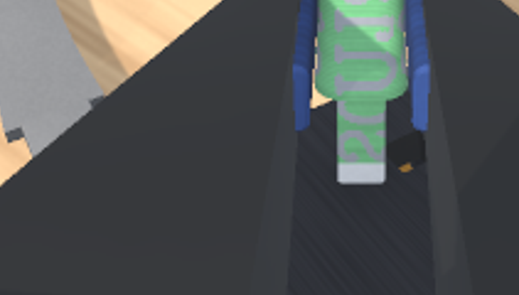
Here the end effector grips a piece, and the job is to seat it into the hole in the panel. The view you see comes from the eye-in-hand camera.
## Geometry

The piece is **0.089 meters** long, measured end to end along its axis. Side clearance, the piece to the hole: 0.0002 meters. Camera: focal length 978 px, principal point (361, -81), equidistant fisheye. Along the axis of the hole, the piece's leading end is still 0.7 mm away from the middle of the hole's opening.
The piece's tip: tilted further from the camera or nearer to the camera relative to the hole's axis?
Nearer
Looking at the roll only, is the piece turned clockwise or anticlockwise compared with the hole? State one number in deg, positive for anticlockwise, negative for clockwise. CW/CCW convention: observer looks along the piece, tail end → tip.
-30.3
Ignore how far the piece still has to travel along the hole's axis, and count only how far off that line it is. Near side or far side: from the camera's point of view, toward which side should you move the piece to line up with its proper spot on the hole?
Far side
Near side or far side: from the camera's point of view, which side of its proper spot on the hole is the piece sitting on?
Near side
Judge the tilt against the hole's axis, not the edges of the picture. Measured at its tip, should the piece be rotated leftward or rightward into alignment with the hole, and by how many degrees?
Rightward, 6.0°
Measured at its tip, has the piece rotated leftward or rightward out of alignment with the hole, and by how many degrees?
Leftward, 6.0°
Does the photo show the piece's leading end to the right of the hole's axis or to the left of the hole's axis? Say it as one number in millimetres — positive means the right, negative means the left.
-7
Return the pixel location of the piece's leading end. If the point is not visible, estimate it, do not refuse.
(361, 169)
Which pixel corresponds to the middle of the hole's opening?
(410, 150)
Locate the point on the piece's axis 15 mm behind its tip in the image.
(361, 80)
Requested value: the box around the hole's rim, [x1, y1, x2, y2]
[378, 129, 443, 173]
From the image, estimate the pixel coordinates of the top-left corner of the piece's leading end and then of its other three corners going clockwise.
(338, 156), (383, 156), (384, 183), (337, 183)
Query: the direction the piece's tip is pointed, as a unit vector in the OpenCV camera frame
[0.00, 0.92, 0.39]
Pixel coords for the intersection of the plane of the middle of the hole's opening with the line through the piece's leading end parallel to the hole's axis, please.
(361, 173)
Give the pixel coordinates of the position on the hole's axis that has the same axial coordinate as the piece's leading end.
(410, 147)
